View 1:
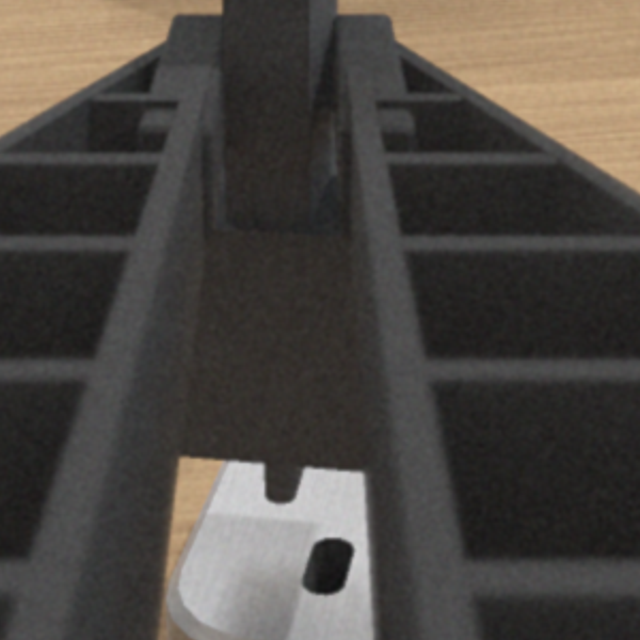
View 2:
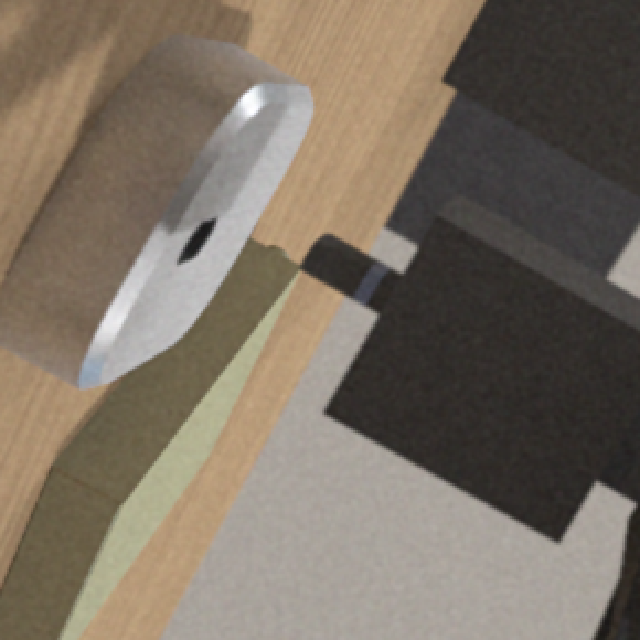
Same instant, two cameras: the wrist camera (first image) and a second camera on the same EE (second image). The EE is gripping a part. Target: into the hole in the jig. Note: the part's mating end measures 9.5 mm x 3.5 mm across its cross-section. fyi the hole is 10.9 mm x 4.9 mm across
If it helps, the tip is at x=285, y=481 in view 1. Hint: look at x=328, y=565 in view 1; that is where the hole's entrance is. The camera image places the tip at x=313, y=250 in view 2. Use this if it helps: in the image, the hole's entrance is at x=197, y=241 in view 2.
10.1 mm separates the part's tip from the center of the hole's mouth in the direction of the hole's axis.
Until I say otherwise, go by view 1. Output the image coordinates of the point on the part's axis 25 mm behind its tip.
x=284, y=270
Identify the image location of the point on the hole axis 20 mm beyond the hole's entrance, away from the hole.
x=329, y=403
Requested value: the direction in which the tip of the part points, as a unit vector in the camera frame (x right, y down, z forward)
[0.00, 0.95, 0.30]
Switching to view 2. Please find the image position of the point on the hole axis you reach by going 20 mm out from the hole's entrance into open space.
x=378, y=342
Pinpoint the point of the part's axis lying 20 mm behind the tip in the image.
x=491, y=350
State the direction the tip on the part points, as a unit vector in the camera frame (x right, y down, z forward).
[-0.86, -0.50, -0.10]
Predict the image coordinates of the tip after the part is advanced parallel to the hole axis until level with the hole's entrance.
x=222, y=198
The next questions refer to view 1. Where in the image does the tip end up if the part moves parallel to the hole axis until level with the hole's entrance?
x=285, y=560
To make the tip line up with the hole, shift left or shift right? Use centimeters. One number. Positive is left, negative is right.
-0.47
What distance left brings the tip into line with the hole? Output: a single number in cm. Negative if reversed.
-0.47
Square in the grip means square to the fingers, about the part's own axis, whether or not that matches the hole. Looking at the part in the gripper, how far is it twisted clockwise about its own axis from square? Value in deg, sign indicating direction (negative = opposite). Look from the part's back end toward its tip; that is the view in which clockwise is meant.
9
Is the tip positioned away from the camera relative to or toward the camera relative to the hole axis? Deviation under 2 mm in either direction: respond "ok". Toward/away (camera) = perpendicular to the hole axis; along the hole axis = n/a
ok
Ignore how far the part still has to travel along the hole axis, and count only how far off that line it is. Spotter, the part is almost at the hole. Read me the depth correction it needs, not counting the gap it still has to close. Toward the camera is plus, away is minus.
+0.9 mm
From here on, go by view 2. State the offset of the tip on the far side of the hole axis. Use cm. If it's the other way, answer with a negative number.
-0.09
